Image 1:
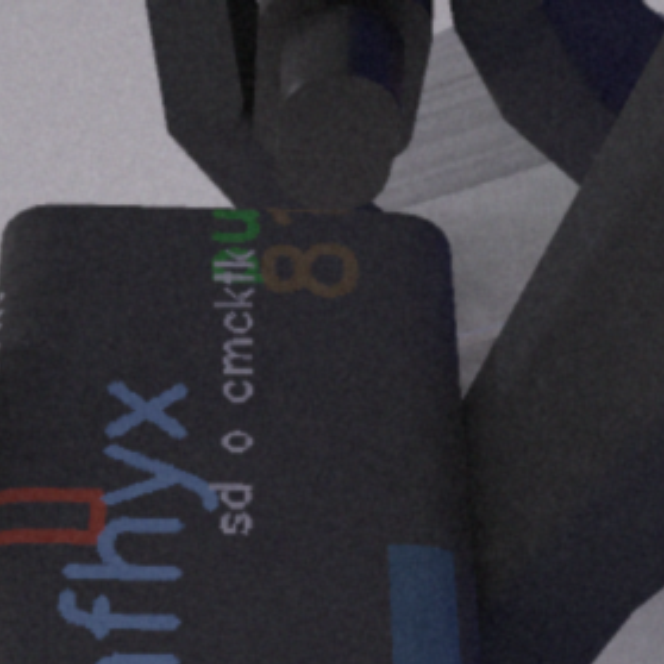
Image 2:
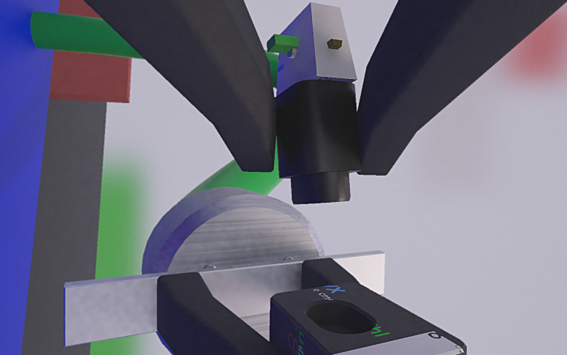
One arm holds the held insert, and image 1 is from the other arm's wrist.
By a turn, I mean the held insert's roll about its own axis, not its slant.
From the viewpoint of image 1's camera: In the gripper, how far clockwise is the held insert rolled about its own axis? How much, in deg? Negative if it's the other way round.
26
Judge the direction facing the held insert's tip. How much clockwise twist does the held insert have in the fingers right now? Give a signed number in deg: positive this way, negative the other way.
26
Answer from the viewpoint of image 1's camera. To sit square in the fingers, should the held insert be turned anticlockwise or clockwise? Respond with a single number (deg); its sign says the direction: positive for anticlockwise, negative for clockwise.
26
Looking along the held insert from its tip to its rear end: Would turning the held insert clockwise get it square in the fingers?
no
